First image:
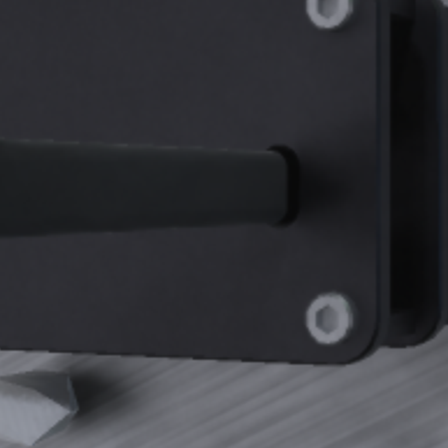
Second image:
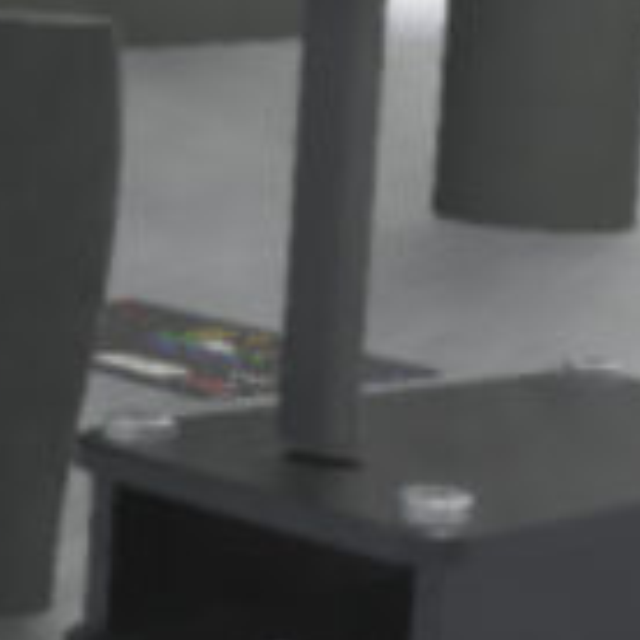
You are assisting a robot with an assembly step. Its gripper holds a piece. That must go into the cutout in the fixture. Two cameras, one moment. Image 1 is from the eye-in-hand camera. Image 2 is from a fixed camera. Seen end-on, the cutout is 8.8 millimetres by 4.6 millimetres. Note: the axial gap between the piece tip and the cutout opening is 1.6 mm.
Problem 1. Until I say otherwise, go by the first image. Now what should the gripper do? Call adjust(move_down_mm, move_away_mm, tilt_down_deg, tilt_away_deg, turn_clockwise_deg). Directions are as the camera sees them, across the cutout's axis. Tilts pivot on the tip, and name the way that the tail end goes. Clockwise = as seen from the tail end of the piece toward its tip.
adjust(-0.1, 0.0, 0, 0, 0)
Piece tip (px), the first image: (272, 187)
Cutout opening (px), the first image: (279, 186)
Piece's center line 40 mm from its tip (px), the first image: (33, 188)
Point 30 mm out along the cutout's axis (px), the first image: (117, 186)
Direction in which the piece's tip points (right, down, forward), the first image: [0.33, 0.02, 0.94]
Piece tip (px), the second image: (316, 440)
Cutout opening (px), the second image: (316, 458)
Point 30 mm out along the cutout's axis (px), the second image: (339, 111)
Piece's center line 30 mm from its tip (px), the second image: (339, 92)
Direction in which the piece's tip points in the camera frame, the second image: [-0.08, 0.99, 0.11]
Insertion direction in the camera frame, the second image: [-0.08, 0.99, 0.11]
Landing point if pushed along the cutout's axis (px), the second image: (315, 458)
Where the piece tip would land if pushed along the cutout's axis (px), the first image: (279, 187)
